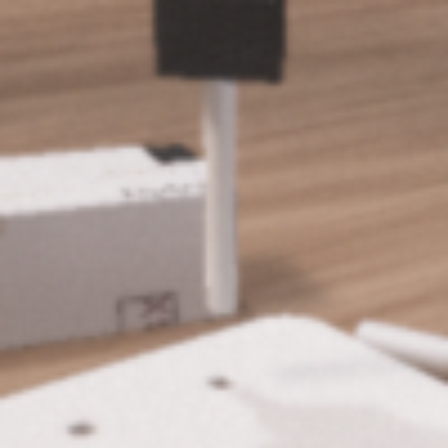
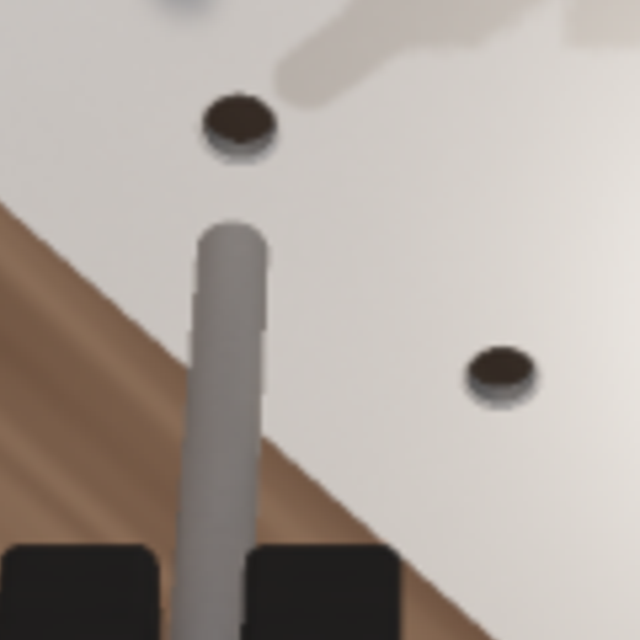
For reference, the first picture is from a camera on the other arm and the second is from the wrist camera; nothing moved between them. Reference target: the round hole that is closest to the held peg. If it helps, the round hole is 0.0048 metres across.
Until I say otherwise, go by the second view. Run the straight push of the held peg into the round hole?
Yes. It's lined up and straight, so push it straight in.
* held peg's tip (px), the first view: (221, 307)
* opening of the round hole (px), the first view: (221, 381)
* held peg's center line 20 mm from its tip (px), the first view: (220, 187)
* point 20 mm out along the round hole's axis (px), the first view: (220, 267)
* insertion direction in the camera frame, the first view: [-0.08, 0.87, 0.49]
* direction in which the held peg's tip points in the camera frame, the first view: [-0.08, 0.87, 0.49]
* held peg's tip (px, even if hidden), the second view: (233, 245)
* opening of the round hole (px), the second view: (239, 129)
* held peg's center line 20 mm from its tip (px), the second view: (221, 450)
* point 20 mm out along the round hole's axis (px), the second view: (228, 313)
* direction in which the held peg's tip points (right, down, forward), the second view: [0.00, -0.66, 0.75]
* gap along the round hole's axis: 13.1 mm
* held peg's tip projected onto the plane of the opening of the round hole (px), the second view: (239, 128)
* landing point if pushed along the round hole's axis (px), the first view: (222, 381)
